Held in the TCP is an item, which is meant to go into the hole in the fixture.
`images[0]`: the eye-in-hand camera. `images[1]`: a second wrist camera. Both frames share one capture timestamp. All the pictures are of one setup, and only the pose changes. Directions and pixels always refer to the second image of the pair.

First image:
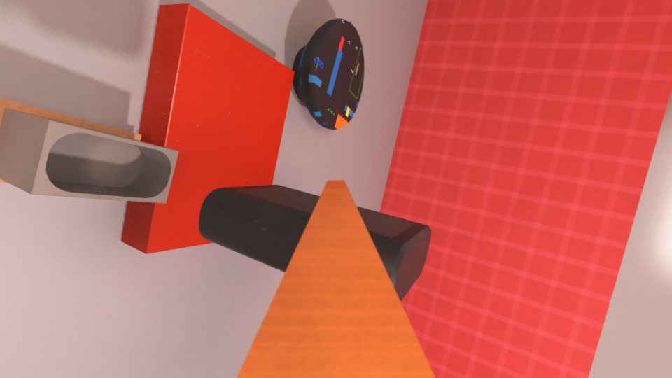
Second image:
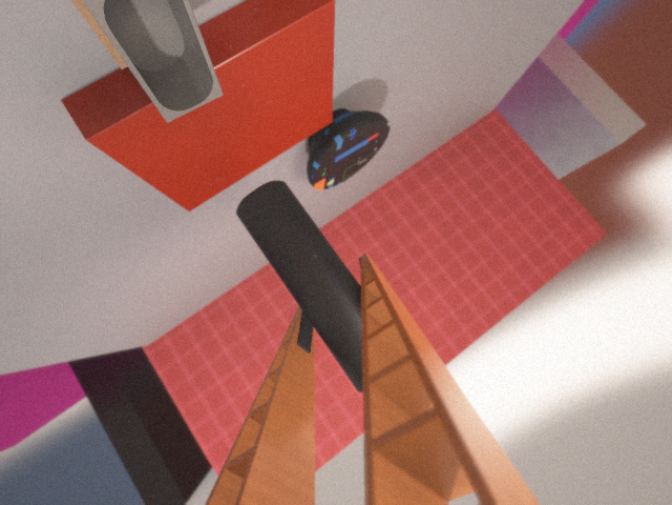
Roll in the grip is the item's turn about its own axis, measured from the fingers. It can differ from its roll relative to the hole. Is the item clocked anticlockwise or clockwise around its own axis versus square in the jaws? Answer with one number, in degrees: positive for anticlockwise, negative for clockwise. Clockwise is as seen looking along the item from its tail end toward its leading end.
-21
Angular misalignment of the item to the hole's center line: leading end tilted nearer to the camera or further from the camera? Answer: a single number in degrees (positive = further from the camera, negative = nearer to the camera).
0
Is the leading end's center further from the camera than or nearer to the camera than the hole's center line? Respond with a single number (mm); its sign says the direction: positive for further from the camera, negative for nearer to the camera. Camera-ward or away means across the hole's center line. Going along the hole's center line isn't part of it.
10.7
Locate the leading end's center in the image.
[271, 210]
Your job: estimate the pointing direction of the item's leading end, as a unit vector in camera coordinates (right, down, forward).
[-0.58, -0.80, 0.14]

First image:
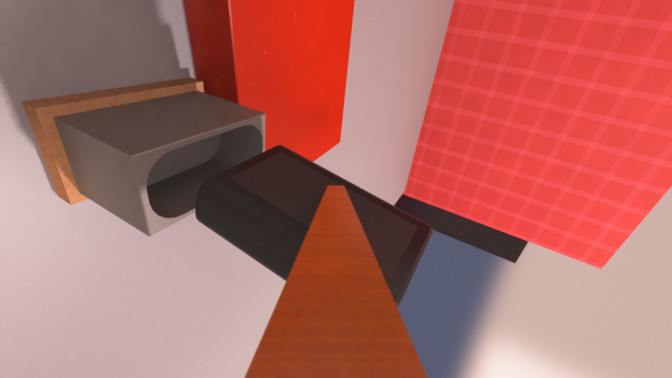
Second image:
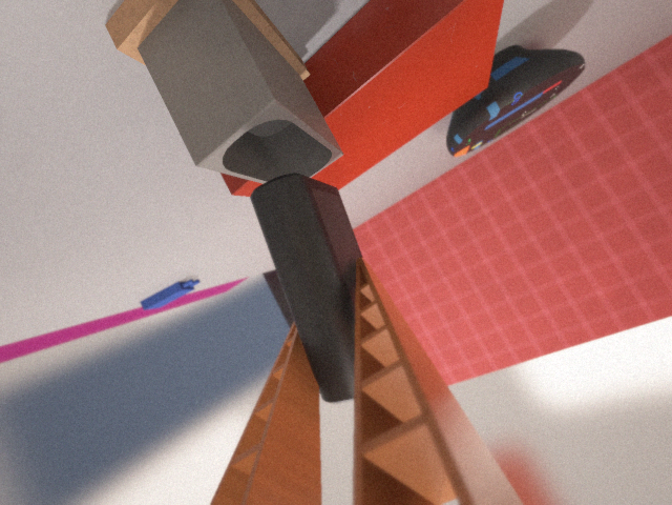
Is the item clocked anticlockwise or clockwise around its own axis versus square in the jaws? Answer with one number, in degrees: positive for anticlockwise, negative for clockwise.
0
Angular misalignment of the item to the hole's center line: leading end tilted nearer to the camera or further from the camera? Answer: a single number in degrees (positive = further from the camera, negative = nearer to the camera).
-4
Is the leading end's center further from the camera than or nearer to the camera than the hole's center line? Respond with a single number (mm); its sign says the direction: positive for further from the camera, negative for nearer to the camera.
4.5
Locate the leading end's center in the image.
[298, 190]
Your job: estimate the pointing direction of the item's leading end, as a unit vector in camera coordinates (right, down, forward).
[-0.34, -0.94, 0.03]

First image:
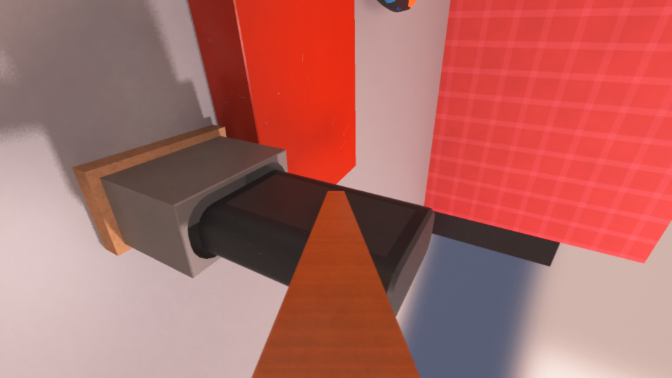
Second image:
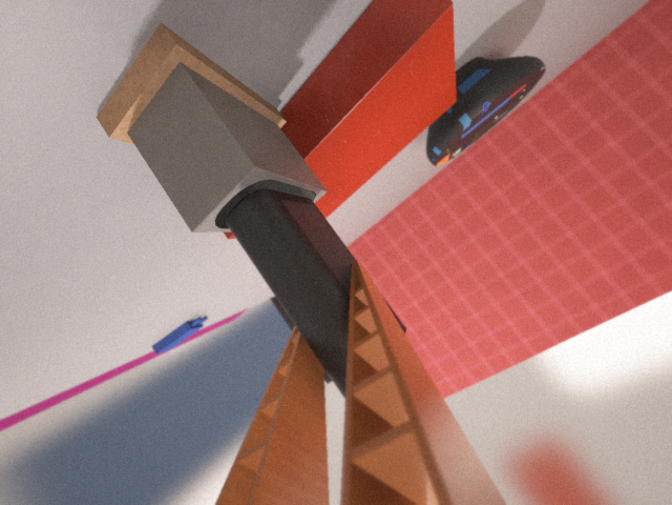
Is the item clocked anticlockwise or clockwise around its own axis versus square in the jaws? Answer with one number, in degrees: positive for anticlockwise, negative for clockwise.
0
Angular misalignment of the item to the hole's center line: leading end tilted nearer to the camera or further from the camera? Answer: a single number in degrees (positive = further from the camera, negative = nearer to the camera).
0
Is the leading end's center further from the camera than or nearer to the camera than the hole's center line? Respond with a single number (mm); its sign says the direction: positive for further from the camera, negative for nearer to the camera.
0.0
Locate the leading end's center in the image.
[273, 208]
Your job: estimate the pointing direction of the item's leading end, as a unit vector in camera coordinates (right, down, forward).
[-0.58, -0.80, 0.14]

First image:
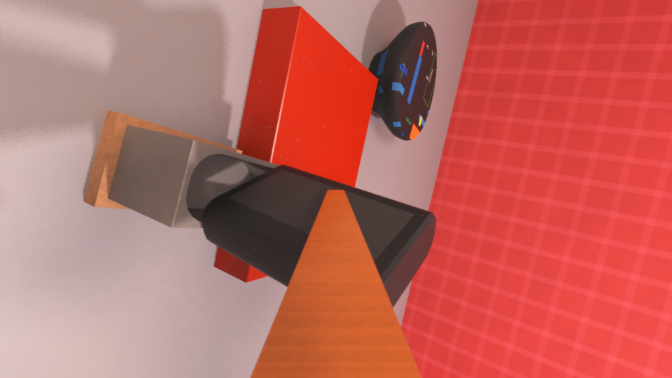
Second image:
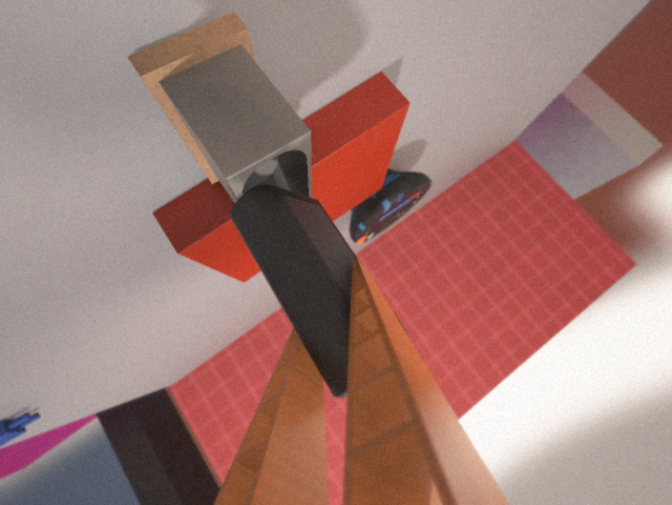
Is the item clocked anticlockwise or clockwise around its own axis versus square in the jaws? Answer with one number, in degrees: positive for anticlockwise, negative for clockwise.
2
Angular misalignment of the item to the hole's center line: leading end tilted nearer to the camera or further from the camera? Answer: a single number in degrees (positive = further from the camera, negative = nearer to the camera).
2
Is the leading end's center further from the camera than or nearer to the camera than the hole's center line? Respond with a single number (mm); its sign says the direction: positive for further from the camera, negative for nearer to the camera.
2.0
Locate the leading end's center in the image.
[279, 207]
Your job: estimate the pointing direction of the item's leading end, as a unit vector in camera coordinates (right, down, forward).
[-0.53, -0.81, 0.23]

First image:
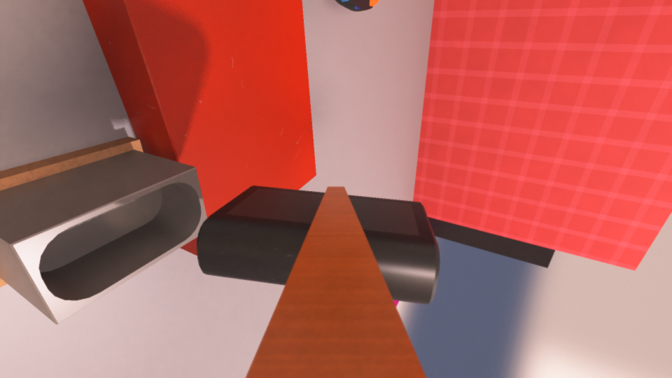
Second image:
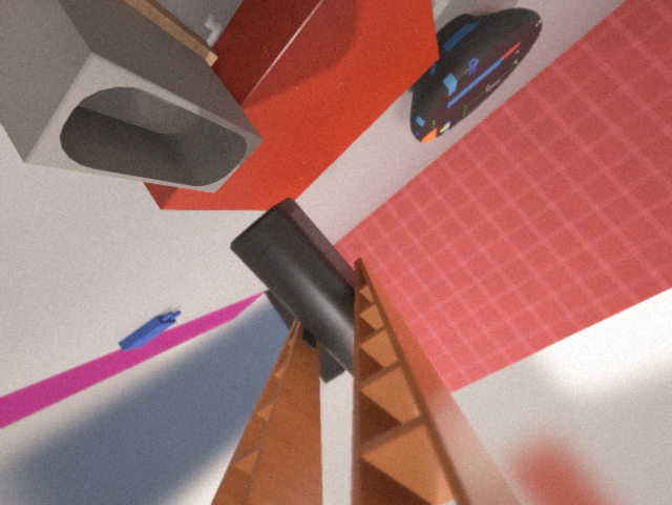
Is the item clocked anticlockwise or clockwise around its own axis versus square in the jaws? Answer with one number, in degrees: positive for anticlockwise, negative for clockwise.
-10
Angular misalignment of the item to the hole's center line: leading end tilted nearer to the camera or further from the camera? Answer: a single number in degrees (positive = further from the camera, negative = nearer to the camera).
-19
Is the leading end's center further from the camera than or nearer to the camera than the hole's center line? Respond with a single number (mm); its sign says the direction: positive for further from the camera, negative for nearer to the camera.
17.0
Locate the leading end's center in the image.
[263, 216]
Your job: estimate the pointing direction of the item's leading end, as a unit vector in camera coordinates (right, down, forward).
[-0.64, -0.74, -0.22]
